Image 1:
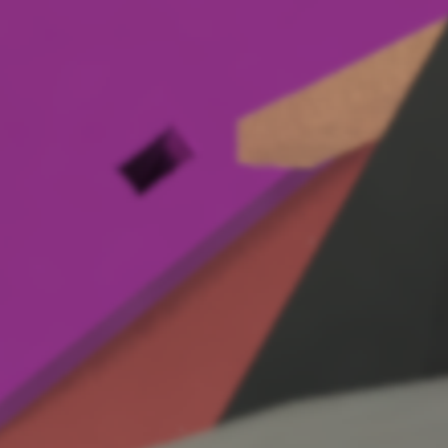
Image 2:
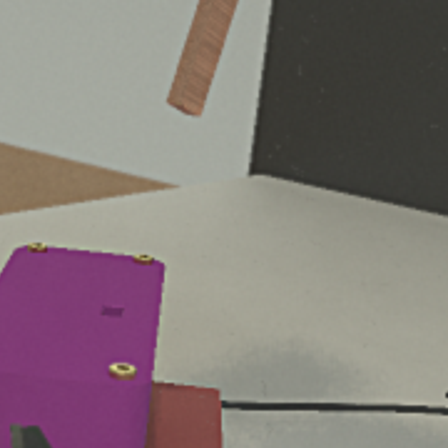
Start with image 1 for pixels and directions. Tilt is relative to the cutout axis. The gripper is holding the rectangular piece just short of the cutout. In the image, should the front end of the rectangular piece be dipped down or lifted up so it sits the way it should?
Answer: up
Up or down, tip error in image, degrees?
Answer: Down 4°
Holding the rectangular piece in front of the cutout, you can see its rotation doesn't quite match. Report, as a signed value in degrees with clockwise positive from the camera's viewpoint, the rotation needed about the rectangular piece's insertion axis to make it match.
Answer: -37 degrees
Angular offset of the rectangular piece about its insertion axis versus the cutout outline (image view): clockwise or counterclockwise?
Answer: clockwise
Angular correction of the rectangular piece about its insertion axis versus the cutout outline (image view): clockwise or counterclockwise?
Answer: counterclockwise
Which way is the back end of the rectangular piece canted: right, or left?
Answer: It's canted right.
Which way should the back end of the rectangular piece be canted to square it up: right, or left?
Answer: It should be canted left.
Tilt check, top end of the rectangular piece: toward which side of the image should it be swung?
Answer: Left
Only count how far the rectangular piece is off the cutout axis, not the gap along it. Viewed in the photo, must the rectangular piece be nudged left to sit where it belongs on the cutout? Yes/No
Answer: Yes
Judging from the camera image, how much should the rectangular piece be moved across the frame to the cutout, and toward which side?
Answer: 6.9 mm toward the left
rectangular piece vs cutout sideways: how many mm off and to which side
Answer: 6.9 mm, right
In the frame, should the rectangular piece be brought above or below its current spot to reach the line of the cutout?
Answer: Above
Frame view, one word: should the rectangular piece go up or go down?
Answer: up
